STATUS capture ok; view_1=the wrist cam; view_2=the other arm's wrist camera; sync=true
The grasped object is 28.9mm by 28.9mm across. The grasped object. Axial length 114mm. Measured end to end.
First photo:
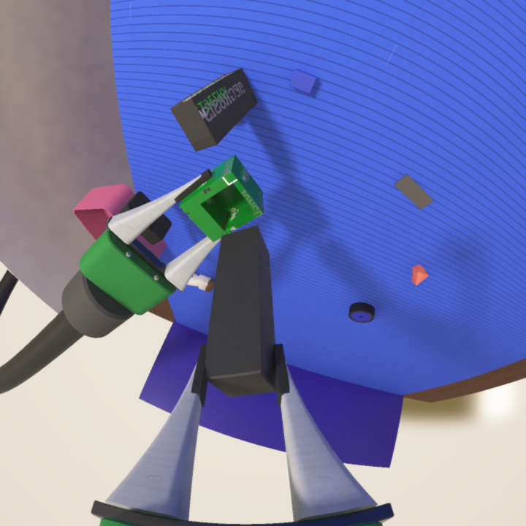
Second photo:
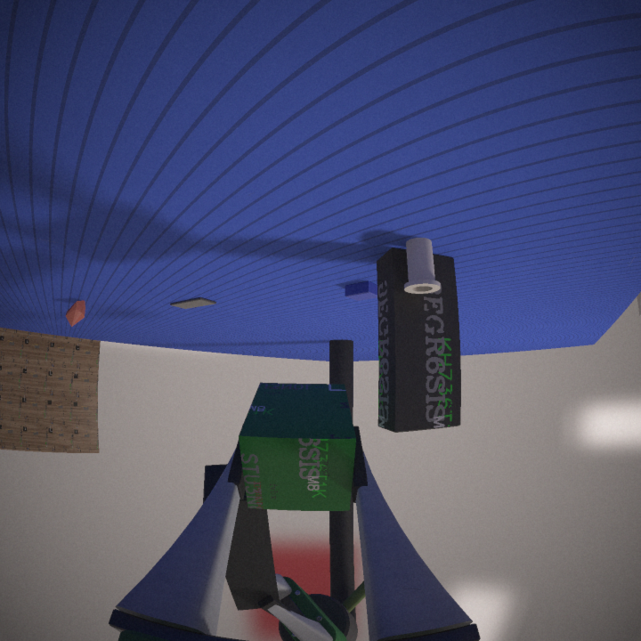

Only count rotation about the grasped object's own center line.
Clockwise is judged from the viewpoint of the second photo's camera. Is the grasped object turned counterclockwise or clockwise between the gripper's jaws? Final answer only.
clockwise
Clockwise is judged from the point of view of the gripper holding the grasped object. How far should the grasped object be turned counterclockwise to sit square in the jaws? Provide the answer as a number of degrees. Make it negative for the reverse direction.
-20
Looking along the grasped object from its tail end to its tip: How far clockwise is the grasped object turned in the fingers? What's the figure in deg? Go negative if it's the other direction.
-20
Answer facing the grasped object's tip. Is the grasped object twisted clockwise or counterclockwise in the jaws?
clockwise
